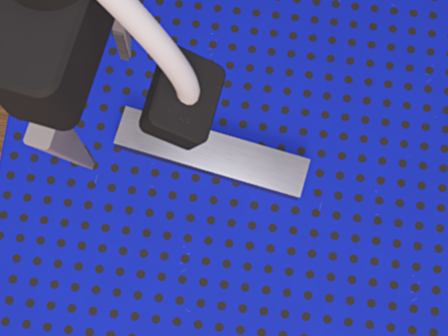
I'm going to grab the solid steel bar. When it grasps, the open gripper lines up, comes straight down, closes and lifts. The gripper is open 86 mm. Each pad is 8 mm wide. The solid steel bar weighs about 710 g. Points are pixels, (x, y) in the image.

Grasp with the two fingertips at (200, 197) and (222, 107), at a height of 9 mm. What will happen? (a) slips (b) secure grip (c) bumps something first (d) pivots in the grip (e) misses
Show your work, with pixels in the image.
Way in: clear.
The fingers overlap it by 6 mm from their tips.
Width at the pads: 36 mm
Once gripped, the pads press on it head-on.
Weight: about 710 g
Center of mass: (211, 153), 1 mm horizontally from the middle of where it's gripped
The pads can hold that.
Answer: b
